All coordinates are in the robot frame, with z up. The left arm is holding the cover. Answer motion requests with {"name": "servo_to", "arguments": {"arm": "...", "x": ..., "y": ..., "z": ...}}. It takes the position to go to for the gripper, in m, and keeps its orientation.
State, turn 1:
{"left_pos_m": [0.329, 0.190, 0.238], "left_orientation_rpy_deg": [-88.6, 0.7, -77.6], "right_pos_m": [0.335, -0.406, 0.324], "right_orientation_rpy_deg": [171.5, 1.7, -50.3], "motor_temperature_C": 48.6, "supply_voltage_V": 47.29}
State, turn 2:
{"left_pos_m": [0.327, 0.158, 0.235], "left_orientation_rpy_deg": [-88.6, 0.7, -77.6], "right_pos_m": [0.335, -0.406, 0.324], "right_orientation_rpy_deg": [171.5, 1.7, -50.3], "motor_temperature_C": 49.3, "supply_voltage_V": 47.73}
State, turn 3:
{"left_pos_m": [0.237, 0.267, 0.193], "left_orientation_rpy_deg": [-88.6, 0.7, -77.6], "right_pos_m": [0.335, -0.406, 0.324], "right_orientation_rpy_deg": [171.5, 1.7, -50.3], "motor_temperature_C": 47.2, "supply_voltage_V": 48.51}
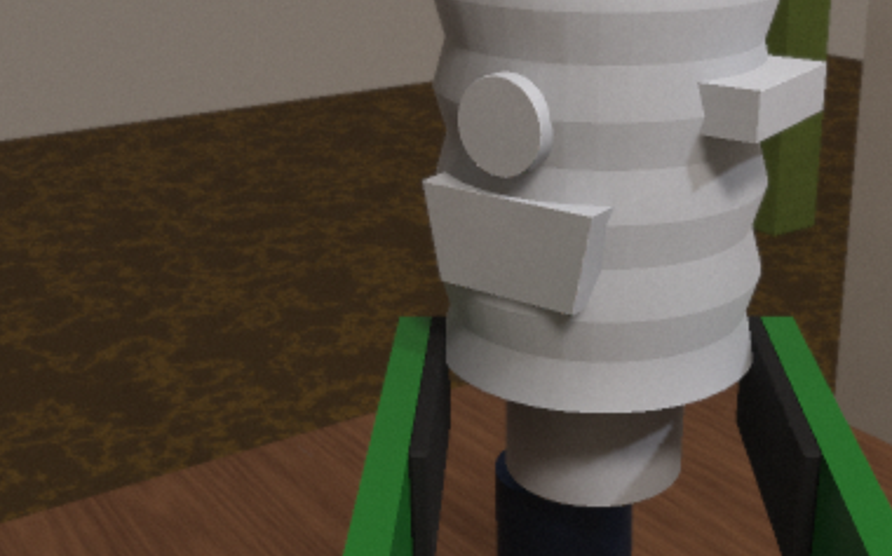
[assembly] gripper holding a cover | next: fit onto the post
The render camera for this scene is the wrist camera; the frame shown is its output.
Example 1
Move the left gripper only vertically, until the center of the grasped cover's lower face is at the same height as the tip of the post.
{"name": "servo_to", "arguments": {"arm": "left", "x": 0.237, "y": 0.267, "z": 0.191}}
